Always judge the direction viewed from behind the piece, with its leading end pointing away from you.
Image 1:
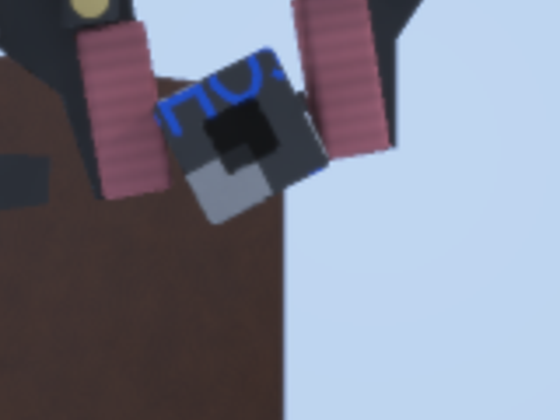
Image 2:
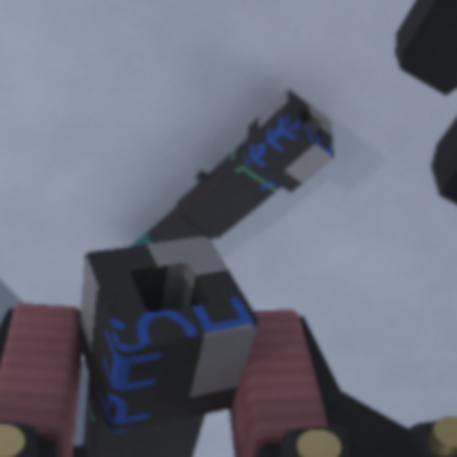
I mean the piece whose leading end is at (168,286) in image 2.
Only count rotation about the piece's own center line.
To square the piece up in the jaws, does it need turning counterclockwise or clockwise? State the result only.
counterclockwise

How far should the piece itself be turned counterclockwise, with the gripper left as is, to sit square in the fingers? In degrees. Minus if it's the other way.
+18

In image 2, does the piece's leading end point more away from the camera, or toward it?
toward
